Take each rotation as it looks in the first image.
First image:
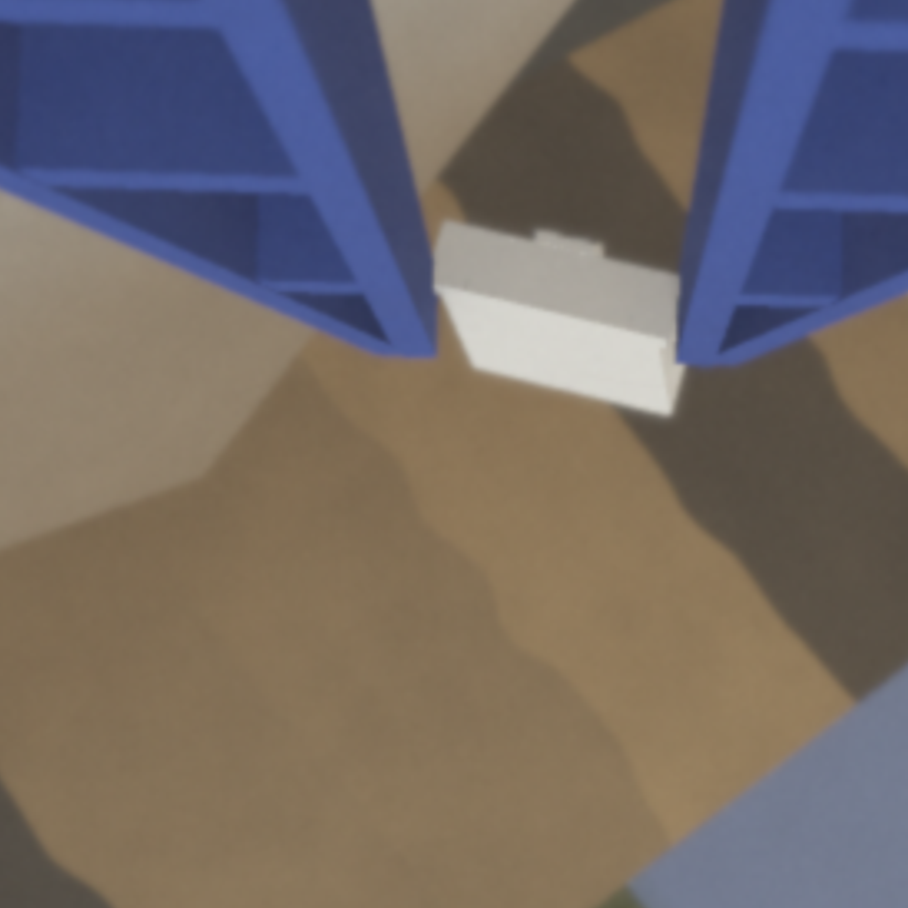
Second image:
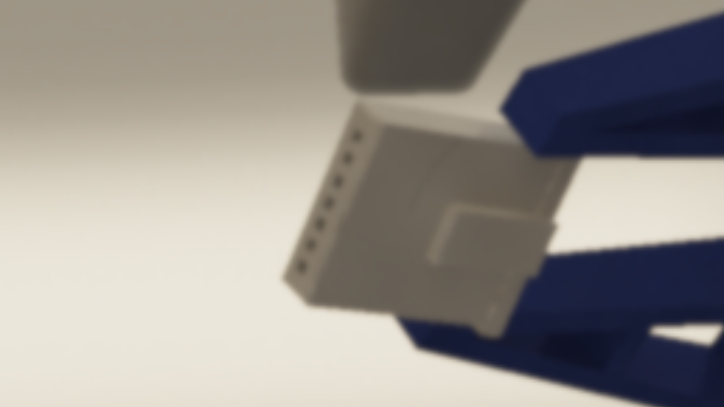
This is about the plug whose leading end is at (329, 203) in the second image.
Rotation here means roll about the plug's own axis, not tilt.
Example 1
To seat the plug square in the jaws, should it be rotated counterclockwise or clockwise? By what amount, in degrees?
14.1 deg counterclockwise
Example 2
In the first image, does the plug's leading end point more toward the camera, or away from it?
away
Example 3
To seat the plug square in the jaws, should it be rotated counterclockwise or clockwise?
counterclockwise
